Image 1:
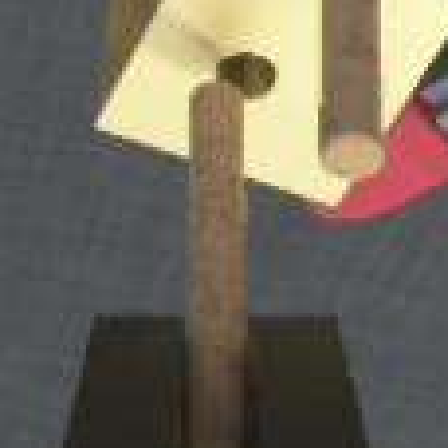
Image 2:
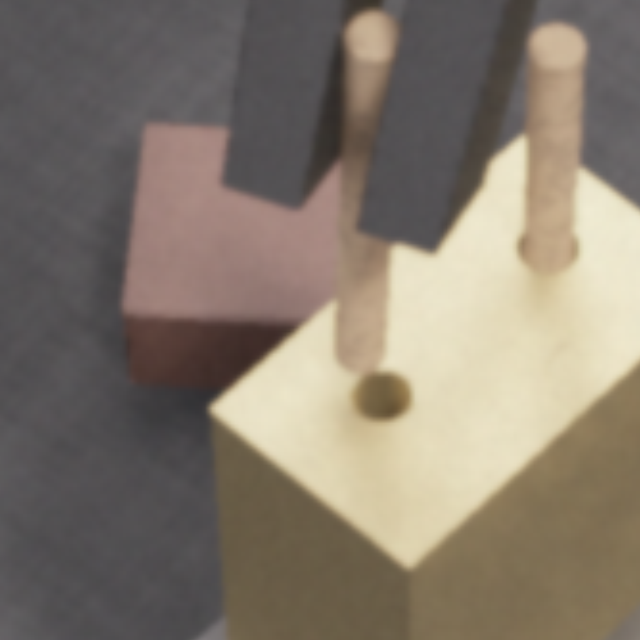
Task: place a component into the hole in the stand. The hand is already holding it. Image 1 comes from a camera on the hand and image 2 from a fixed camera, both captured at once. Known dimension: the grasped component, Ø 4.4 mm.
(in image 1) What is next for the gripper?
Tilt the component's back end 2.4 degrees to the left, pivoting on its tip. Move the component 2.4 mm to the right and 0.8 mm further from the camera. Then push it straight in.
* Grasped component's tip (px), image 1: (216,97)
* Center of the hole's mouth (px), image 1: (246,76)
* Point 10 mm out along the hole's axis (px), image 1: (242,164)
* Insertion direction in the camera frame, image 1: [0.04, -0.62, 0.79]
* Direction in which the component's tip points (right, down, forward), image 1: [0.00, -0.62, 0.79]
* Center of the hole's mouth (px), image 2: (382,394)
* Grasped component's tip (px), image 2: (359,353)
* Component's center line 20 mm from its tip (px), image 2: (366,213)
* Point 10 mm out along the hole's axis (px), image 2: (381,325)
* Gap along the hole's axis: 3.5 mm
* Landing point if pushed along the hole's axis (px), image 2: (360,377)
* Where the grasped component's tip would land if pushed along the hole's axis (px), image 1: (217,67)
